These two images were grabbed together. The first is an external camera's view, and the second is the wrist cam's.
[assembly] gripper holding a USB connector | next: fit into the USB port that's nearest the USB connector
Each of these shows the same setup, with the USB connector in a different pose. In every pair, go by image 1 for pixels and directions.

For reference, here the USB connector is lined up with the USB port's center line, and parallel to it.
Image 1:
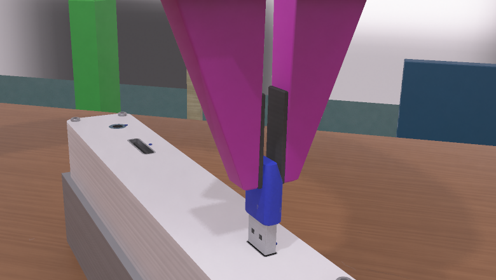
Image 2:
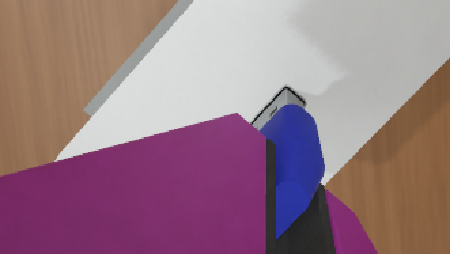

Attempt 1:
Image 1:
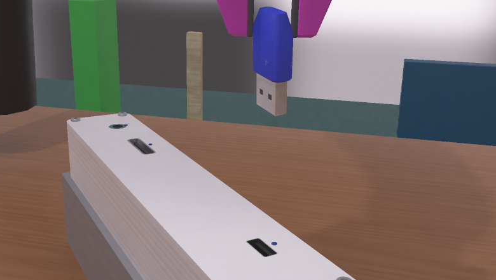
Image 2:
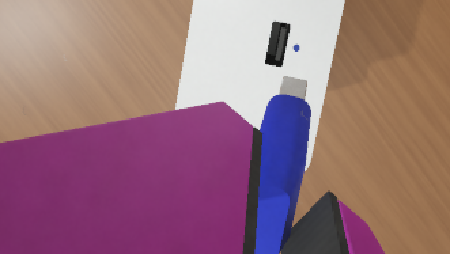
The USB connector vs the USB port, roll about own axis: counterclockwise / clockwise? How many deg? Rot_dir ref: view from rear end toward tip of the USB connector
0 degrees
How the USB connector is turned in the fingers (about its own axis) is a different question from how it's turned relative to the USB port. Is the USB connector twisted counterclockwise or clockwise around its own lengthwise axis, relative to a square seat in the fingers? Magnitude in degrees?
counterclockwise, 31 degrees
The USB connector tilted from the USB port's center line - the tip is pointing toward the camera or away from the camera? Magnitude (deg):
away, 9 degrees
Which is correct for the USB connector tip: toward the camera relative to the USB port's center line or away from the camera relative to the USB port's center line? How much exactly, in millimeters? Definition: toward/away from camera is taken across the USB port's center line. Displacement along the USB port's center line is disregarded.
away, 1 mm
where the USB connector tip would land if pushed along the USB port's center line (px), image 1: (266, 245)
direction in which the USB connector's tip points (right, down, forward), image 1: [0.01, 0.90, 0.43]
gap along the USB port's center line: 51 mm

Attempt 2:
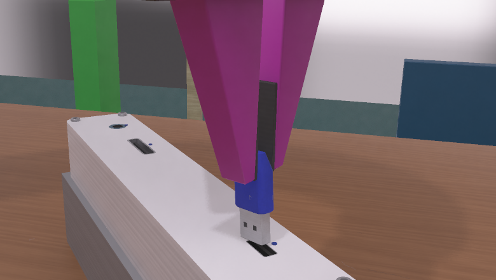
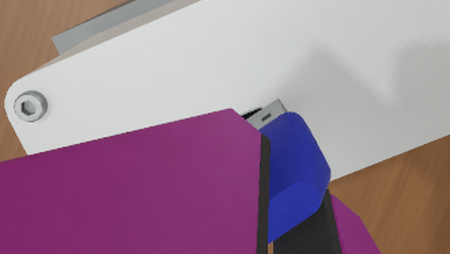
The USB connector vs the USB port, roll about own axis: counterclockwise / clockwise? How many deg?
counterclockwise, 10 degrees
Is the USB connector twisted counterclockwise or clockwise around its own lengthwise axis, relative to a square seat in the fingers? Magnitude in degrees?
clockwise, 15 degrees
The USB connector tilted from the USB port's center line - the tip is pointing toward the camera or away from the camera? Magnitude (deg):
toward, 6 degrees
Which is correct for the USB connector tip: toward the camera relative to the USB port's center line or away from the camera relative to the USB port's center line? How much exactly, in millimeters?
away, 4 mm
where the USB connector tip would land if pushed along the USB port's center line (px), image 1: (255, 241)
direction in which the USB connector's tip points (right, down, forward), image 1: [0.04, 0.98, 0.19]
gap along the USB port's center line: 1 mm
